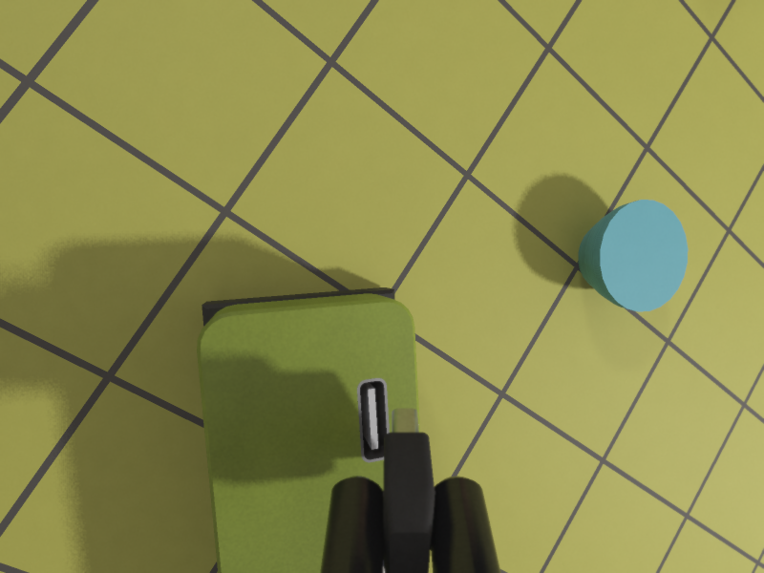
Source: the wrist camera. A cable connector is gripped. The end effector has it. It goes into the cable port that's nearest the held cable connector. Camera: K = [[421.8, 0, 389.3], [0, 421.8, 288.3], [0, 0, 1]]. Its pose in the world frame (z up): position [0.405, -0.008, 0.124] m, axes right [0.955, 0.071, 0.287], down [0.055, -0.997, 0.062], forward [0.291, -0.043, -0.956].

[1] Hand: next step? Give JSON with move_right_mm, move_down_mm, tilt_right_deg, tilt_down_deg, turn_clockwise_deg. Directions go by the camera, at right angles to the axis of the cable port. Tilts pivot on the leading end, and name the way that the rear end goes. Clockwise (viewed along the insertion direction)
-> {"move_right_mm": -5.1, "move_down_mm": -2.0, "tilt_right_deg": 15, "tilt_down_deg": -24, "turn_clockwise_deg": 0}
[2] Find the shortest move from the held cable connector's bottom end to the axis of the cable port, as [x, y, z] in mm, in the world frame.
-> [-5.2, 1.6, 0.0]
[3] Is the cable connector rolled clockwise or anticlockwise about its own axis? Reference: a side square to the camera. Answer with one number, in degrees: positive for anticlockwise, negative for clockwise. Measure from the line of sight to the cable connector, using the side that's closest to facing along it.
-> -3
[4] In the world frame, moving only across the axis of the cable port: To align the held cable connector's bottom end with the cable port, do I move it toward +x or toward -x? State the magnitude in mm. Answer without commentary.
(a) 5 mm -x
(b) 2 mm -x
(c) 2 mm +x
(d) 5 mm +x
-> a
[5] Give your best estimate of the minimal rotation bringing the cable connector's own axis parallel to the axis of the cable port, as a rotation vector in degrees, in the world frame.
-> [-25, 14, 0]
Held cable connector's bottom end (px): (404, 438)
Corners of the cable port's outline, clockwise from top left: (359, 383), (383, 379), (388, 456), (364, 460)
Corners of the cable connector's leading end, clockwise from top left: (391, 407), (417, 407), (415, 467), (391, 467)
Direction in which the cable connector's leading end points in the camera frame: [0.00, -0.46, 0.89]
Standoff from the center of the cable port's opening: 8 mm
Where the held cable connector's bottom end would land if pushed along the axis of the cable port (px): (394, 426)
